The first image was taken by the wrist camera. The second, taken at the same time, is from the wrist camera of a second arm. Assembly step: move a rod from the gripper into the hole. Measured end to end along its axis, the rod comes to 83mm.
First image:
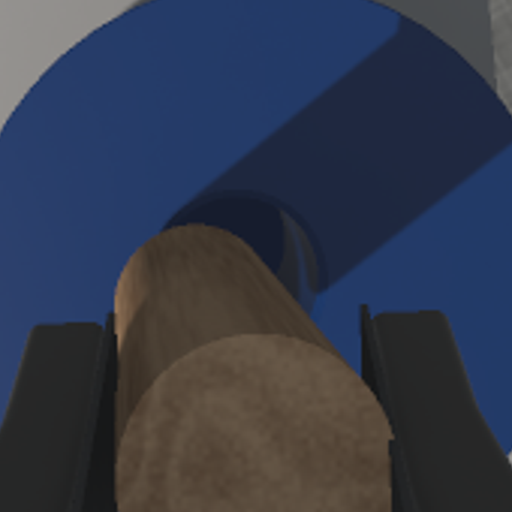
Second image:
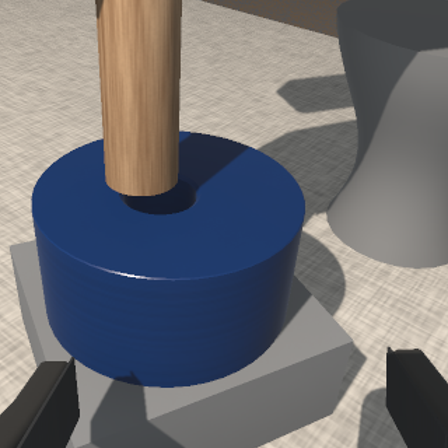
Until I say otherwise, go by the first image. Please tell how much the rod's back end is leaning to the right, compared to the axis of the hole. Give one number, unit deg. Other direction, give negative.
0

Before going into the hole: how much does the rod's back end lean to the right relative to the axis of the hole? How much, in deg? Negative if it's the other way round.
0

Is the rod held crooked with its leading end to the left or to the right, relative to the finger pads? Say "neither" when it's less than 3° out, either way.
Left

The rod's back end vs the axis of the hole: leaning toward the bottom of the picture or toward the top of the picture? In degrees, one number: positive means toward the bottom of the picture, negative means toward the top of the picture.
-2

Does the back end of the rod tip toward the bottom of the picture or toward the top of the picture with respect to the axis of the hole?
Up

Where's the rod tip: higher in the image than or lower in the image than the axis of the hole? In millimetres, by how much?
Lower, 1.9 mm

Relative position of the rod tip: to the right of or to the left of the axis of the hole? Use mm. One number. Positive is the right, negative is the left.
-6.2

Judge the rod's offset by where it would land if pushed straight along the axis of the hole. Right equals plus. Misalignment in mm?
-6.2 mm
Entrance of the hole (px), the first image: [237, 281]
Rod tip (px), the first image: [194, 306]
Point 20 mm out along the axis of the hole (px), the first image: [250, 309]
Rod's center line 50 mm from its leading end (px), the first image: [224, 385]
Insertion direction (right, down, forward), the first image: [-0.07, 0.07, 1.00]
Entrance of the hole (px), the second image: [160, 191]
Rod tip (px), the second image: [142, 177]
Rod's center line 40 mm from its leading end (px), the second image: [139, 41]
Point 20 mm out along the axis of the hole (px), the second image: [160, 133]
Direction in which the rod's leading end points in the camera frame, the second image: [-0.06, 0.84, 0.53]
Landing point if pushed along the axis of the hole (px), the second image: [142, 197]
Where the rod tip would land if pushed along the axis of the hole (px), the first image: [191, 296]

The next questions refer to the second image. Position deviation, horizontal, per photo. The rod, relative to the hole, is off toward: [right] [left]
Left

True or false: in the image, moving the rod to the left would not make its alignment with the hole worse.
False
